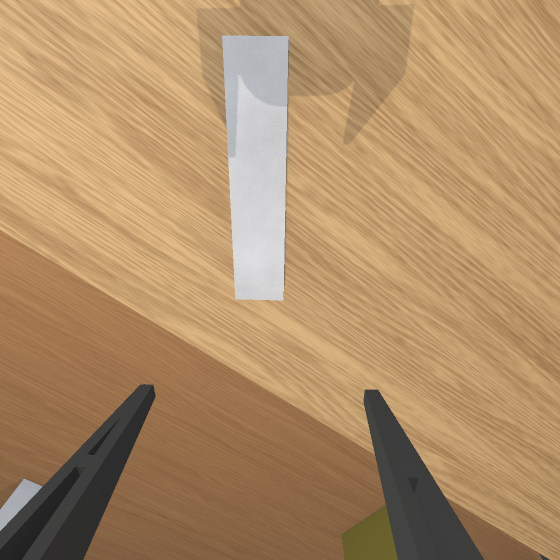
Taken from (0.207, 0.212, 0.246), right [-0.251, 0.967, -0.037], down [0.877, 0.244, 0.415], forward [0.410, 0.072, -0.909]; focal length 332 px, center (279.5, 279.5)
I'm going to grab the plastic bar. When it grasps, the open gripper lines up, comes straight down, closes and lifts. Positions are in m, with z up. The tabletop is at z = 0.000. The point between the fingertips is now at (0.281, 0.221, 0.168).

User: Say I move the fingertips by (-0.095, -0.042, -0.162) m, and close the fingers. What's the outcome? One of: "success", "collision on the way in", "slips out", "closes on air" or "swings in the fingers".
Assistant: success

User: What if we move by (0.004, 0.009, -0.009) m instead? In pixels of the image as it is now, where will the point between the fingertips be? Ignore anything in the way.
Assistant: (284, 388)

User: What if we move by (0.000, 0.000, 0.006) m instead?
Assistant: (256, 407)
